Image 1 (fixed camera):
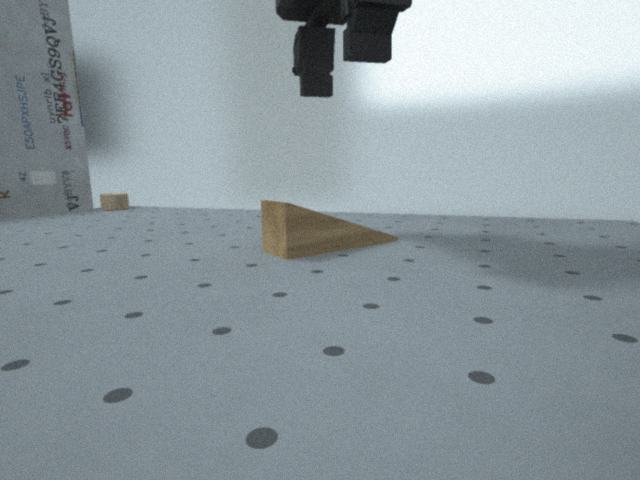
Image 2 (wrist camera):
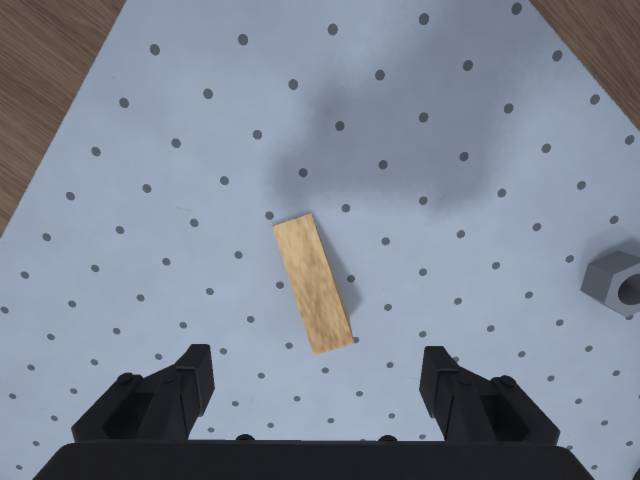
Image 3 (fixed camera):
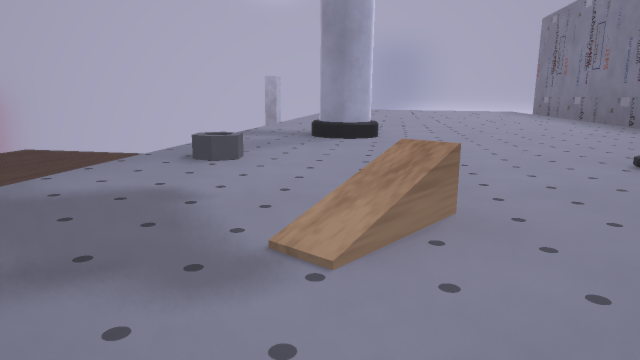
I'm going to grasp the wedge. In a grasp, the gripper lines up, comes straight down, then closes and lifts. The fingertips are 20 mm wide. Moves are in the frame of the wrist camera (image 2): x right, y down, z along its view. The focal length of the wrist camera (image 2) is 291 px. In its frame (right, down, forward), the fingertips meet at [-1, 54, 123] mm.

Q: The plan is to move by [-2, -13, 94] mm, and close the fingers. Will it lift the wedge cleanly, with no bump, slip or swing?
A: Yes.

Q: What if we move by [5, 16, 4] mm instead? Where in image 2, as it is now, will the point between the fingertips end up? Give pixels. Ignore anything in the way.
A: [328, 401]

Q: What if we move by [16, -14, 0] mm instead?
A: [355, 335]
